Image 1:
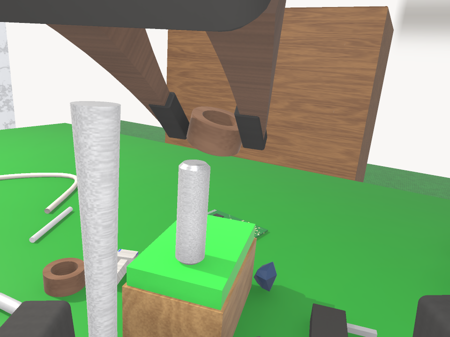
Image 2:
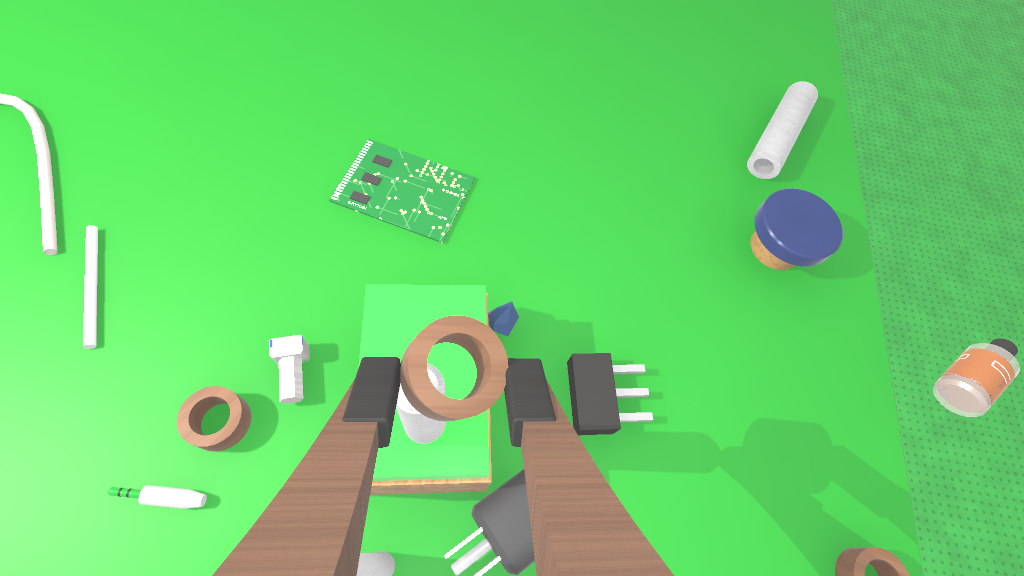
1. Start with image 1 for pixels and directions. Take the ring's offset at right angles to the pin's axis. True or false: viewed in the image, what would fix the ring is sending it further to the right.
False

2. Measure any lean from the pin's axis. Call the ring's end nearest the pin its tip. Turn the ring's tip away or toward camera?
toward

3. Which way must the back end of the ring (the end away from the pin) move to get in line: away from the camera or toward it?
Away from the camera

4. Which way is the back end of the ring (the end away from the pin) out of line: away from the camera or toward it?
Toward it

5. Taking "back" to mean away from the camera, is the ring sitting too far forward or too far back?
too far forward

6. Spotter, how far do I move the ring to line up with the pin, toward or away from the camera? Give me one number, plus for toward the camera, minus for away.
-2 mm

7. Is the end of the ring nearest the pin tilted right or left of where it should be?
left
